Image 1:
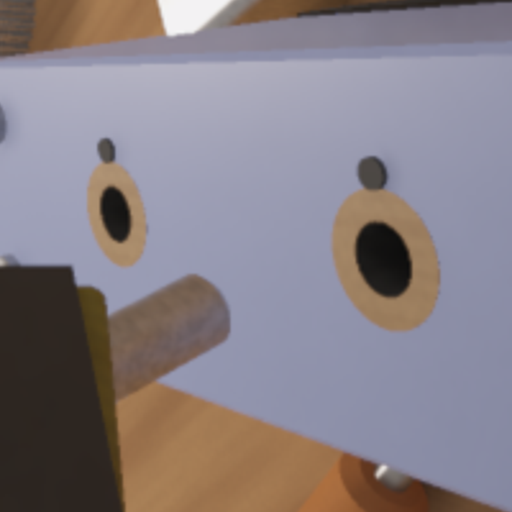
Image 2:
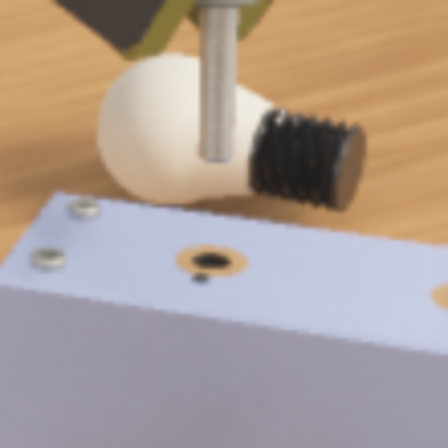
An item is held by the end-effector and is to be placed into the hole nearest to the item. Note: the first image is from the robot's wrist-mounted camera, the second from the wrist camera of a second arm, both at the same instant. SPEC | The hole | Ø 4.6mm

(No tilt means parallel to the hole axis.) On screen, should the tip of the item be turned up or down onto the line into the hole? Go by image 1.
down
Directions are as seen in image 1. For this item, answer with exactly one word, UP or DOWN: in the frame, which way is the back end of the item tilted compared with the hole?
DOWN
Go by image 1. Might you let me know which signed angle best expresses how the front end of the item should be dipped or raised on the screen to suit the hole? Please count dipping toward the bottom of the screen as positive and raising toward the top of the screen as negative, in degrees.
+11°
